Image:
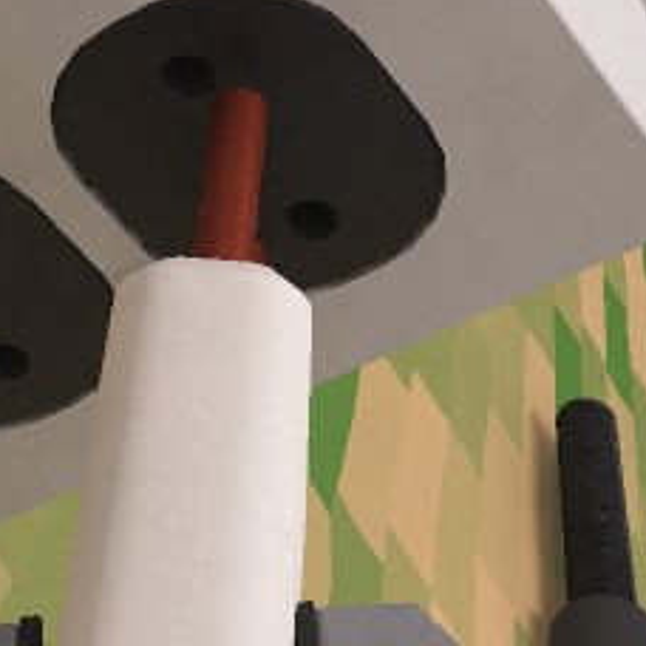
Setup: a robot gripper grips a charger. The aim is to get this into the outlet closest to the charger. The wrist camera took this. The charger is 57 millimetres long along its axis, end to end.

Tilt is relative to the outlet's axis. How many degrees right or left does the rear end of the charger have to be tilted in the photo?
5° right.
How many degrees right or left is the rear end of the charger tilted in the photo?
5° left.
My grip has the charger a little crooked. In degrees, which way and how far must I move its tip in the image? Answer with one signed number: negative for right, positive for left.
5°
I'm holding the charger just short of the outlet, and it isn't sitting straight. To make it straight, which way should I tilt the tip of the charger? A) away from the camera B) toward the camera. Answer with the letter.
A
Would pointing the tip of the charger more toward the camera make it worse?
Yes
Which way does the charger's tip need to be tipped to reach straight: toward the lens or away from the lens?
Away from the lens, by 7°.
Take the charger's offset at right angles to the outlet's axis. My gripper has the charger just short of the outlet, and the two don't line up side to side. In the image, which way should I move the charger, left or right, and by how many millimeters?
Right, 0.7 mm
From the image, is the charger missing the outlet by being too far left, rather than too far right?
Yes
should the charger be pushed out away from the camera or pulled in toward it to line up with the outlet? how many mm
pulled in toward the camera, 1.3 mm
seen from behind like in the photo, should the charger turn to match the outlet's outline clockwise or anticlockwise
anticlockwise
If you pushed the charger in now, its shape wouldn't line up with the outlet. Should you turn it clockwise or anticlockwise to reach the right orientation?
Turn it anticlockwise.
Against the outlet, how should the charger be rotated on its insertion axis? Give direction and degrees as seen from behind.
Anticlockwise 33°
